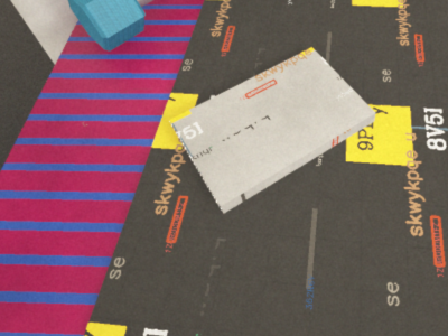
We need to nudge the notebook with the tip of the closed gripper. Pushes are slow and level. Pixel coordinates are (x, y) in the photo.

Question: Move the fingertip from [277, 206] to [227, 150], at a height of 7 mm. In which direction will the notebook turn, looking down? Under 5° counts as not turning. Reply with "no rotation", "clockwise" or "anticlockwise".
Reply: clockwise
